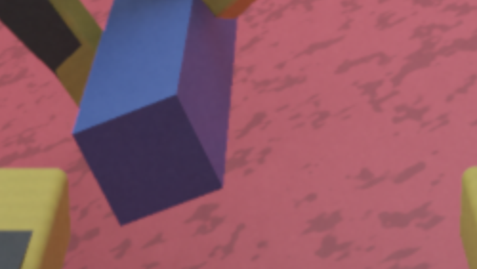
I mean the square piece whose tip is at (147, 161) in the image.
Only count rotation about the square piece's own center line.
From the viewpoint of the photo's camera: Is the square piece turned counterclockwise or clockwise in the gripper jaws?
Clockwise

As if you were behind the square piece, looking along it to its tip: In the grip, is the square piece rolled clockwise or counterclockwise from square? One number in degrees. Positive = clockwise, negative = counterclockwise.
-22

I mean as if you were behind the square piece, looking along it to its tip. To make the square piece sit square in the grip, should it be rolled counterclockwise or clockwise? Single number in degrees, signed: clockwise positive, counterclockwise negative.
22
